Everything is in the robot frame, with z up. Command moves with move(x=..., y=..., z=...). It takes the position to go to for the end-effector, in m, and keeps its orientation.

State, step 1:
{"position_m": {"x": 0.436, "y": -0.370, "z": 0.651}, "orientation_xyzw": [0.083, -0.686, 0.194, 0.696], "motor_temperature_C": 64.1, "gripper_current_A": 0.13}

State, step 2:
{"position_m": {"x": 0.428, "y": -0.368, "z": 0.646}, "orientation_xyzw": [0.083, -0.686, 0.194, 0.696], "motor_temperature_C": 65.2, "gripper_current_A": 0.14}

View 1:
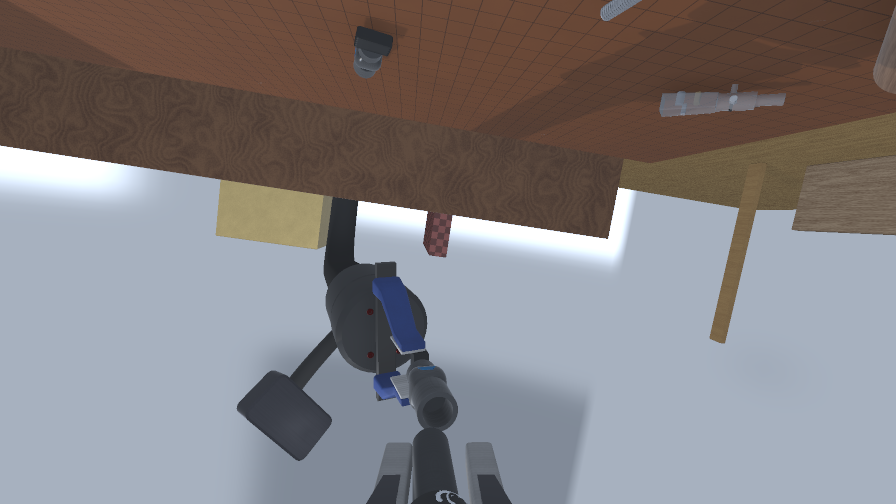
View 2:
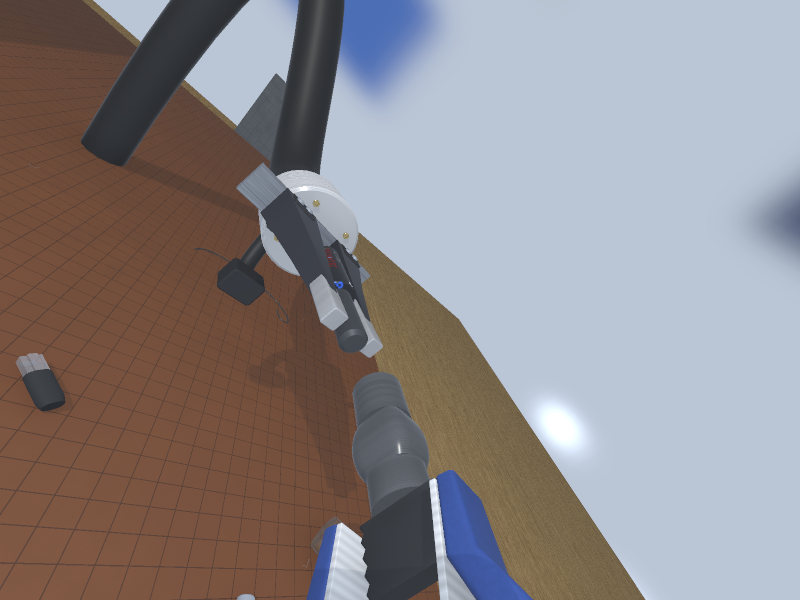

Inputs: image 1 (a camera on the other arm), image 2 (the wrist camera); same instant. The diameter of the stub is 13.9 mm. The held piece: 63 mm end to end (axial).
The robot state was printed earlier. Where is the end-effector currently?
{"x": 0.428, "y": -0.368, "z": 0.646}
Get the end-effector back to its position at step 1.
move(x=0.436, y=-0.370, z=0.651)
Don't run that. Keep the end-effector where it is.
move(x=0.428, y=-0.368, z=0.646)
